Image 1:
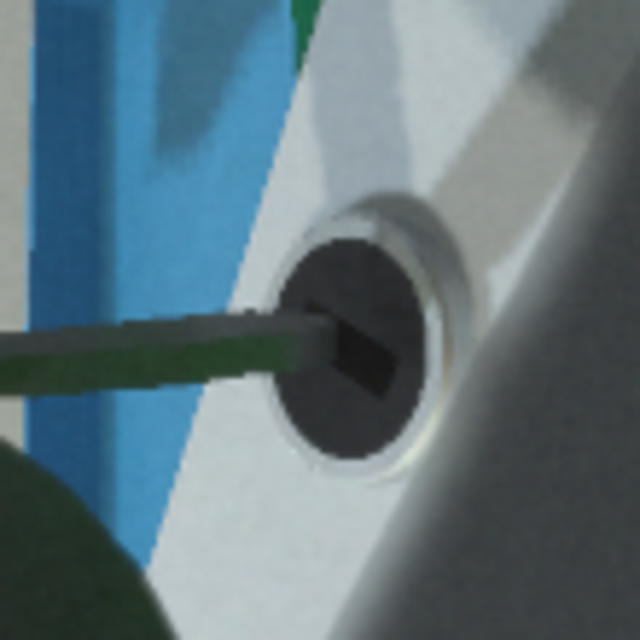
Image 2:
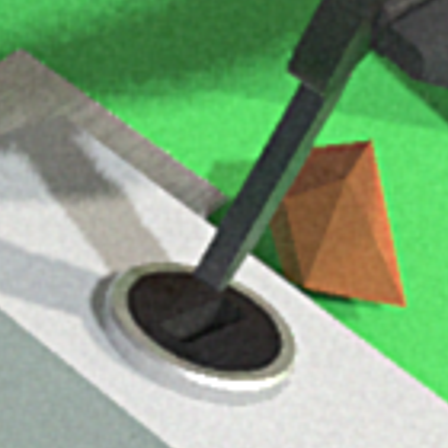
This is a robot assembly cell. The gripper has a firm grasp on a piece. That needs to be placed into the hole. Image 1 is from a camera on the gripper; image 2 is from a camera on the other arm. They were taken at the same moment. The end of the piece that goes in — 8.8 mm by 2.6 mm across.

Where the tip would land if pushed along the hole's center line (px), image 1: [364, 336]
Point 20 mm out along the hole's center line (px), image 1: [97, 346]
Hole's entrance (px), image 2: [204, 320]
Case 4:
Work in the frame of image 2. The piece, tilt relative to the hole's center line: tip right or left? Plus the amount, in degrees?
5 degrees left
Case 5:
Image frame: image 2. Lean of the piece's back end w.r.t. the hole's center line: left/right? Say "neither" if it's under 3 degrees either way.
Right
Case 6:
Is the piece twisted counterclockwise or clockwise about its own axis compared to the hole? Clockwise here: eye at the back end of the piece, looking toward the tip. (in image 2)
Counterclockwise
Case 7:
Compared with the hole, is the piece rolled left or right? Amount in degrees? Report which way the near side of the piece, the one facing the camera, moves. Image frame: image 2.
15 degrees right
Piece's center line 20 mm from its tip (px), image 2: [305, 119]
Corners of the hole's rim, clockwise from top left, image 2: [158, 324], [222, 297], [249, 317], [185, 345]
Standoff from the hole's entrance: 3.3 mm
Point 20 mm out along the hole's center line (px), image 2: [282, 137]
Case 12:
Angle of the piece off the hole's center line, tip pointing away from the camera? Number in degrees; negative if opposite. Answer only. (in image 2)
9
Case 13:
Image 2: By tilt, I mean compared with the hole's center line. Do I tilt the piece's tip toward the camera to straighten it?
Yes.
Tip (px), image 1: [325, 336]
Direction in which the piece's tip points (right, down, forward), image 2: [-0.30, 0.65, 0.70]
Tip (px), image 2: [213, 279]
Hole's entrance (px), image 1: [345, 348]
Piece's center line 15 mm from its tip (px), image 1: [119, 357]
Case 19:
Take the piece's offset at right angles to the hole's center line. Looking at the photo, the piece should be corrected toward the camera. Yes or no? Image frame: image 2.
Yes
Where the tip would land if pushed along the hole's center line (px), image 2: [201, 307]
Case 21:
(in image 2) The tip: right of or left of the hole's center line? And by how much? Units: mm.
0.7 mm left
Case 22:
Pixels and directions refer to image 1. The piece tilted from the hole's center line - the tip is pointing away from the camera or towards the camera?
Towards
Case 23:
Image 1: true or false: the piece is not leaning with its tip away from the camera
true
